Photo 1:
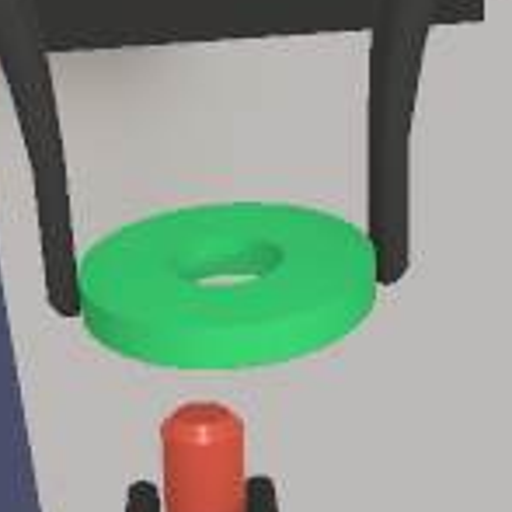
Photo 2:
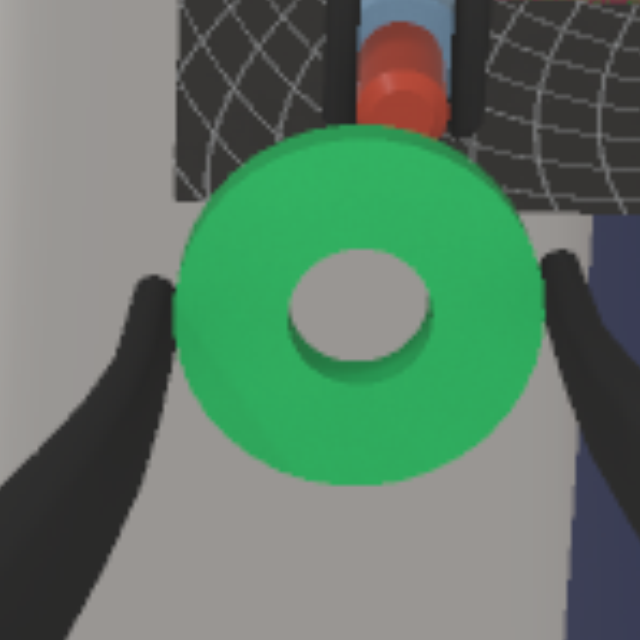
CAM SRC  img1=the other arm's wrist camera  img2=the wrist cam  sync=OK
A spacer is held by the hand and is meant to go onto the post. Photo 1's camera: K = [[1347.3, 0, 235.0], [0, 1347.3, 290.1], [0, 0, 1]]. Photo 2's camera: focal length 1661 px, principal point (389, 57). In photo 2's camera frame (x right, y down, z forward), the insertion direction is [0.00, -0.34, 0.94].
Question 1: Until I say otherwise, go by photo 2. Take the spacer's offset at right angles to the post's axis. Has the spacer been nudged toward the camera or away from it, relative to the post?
Away from it
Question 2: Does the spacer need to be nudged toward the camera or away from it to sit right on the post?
Toward it
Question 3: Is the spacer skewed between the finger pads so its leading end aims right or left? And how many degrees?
1 degree left
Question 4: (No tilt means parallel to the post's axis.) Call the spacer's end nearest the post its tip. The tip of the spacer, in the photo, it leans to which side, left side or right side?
left
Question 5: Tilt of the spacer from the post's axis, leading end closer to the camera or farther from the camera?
farther
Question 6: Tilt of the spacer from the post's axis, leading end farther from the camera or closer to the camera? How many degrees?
6 degrees farther
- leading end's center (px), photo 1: (228, 299)
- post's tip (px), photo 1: (201, 413)
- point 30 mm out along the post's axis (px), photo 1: (191, 150)
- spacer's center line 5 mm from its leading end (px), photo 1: (225, 261)
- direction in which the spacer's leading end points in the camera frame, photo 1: [0.07, 0.90, 0.43]
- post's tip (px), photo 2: (402, 118)
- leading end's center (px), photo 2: (358, 296)
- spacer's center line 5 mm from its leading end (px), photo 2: (360, 316)
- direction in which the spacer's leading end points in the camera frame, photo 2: [-0.06, -0.24, 0.97]
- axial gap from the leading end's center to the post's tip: 7.6 mm
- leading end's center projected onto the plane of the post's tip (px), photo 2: (359, 261)
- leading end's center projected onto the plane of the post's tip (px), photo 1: (230, 357)
